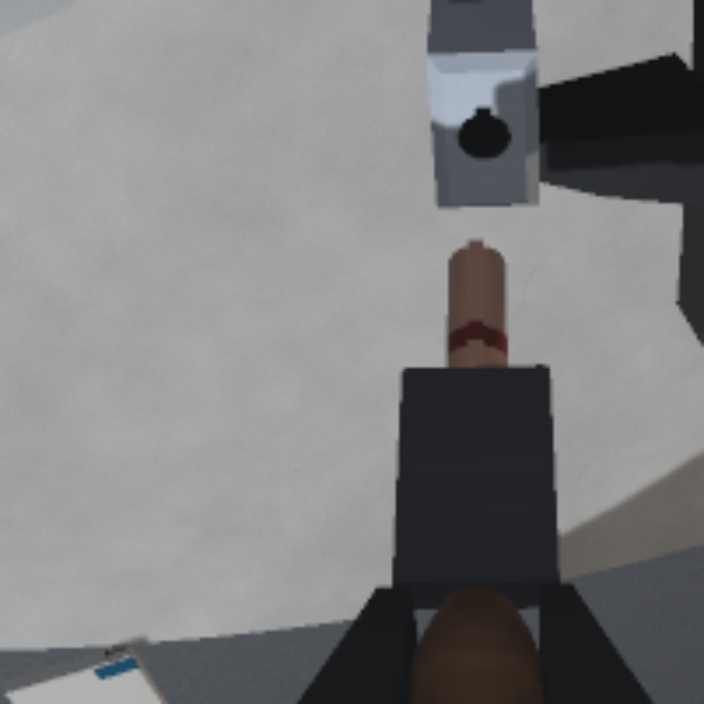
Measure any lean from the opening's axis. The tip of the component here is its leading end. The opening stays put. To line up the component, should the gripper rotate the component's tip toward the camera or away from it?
Rotate the tip 16° away from the camera.

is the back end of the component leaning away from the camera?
yes

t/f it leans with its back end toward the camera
false

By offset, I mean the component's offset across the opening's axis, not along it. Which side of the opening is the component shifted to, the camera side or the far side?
The far side, 1 mm.

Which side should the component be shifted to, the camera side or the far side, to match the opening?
The camera side, 1 mm.

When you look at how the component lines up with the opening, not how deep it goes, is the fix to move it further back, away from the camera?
No

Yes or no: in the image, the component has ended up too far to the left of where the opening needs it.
Yes

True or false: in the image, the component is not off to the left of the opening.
False

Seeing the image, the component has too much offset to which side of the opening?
The left
